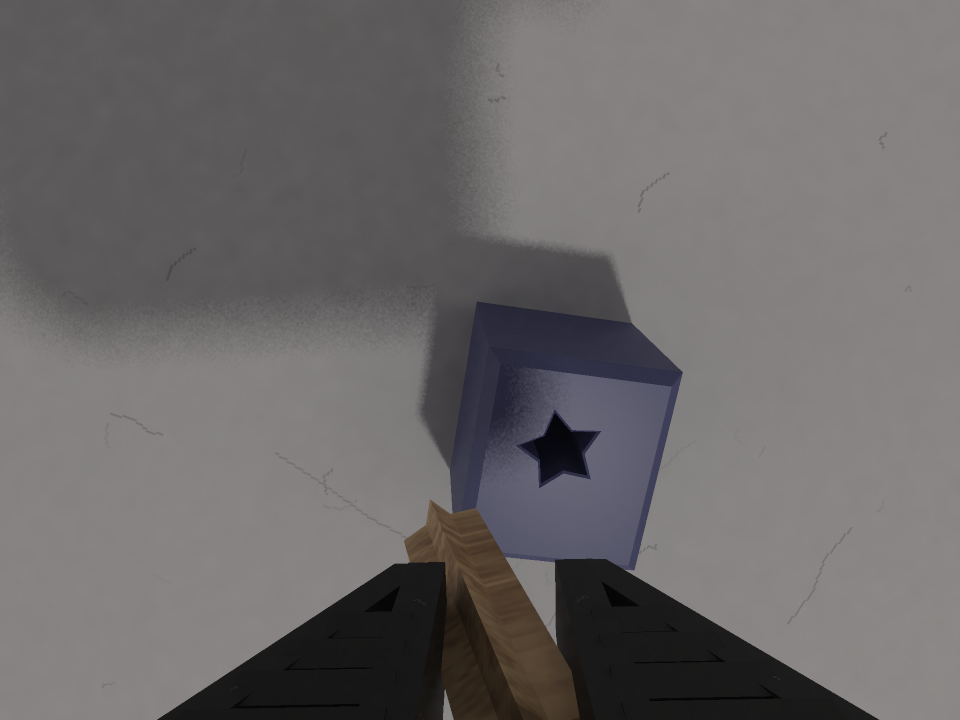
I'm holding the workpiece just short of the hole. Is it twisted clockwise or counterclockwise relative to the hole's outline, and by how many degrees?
Counterclockwise, 11 degrees.
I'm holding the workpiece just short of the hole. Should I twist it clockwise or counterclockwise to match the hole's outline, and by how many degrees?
Clockwise, 11 degrees.
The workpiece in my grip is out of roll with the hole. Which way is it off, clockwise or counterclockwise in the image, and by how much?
Counterclockwise, by 11°.
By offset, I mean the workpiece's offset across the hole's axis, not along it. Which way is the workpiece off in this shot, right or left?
It's off to the left.
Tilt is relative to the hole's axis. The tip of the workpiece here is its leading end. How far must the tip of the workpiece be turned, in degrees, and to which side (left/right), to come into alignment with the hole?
10 degrees, right
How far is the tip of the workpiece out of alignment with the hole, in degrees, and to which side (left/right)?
10 degrees, left
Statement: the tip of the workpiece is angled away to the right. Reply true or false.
false
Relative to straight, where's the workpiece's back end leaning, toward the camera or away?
It's leaning toward the camera.
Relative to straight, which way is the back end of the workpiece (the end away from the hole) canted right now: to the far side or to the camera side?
Camera side
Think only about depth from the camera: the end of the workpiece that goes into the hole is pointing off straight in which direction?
Away from the camera
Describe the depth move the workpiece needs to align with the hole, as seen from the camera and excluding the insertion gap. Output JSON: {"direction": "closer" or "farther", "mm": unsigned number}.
{"direction": "farther", "mm": 3.7}
